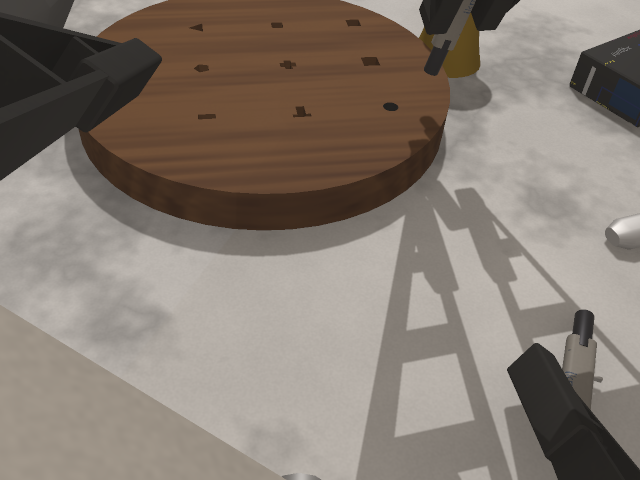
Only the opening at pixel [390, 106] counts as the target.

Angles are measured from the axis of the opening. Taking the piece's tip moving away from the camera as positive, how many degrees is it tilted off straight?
-5°
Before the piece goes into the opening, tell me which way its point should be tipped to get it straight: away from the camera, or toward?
Away
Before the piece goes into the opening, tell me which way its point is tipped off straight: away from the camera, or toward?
Toward
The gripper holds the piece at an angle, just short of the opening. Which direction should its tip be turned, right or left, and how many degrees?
Right, 12 degrees
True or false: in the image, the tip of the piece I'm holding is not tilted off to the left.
False
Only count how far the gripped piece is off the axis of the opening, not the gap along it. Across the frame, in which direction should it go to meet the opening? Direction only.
left
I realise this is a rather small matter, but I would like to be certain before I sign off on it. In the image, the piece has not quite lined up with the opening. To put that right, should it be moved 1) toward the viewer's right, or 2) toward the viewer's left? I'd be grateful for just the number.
2
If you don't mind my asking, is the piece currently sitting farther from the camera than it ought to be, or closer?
farther
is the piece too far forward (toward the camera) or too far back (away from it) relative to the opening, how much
too far back, 4 mm
